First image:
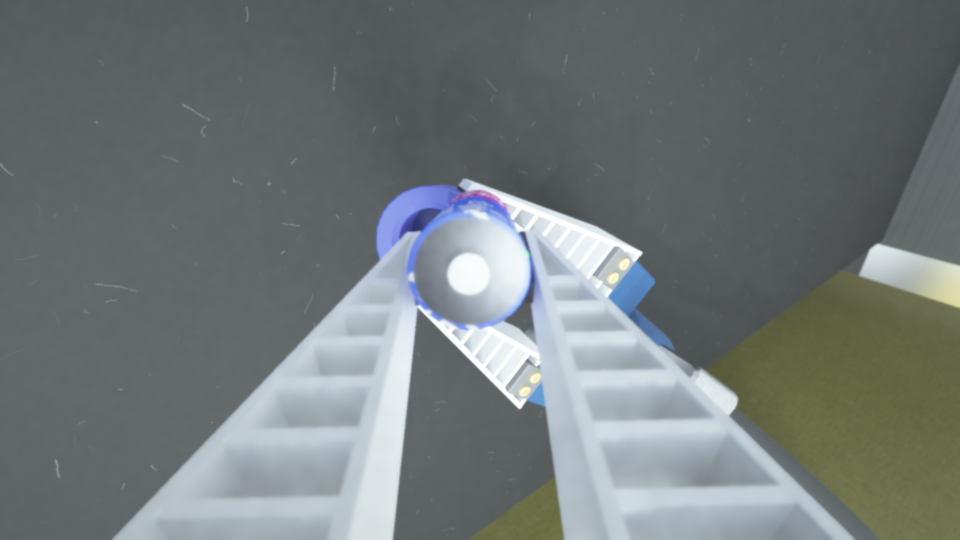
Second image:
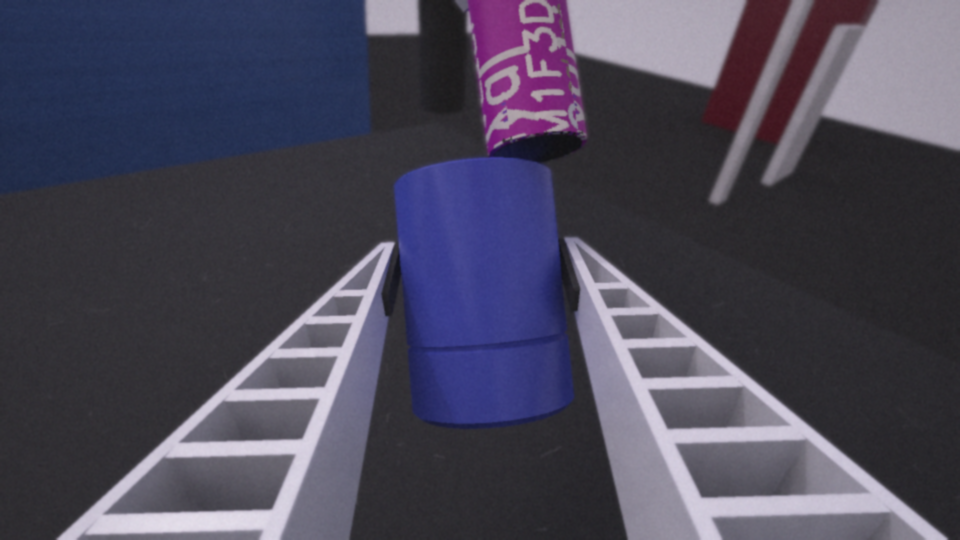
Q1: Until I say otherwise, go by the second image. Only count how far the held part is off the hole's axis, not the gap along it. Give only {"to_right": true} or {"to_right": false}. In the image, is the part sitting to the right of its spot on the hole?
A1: {"to_right": true}
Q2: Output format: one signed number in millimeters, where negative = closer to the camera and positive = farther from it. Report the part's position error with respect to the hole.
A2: -7.3
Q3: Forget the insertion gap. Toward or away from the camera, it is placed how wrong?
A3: Too much toward the camera
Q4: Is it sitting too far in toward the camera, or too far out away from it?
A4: Too far in toward the camera
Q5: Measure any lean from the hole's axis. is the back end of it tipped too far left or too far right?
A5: left
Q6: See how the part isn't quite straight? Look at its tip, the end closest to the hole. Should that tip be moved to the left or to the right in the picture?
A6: Left
